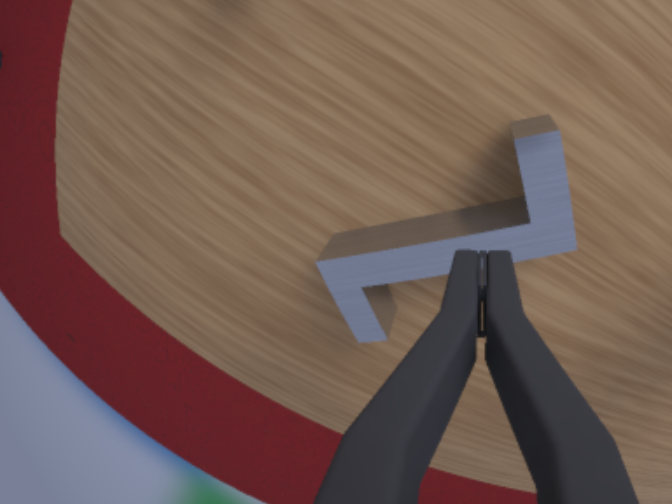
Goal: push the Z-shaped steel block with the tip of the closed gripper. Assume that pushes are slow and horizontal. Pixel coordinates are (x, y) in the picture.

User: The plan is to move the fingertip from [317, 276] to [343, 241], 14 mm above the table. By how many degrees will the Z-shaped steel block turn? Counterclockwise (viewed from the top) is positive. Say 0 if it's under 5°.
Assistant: -11
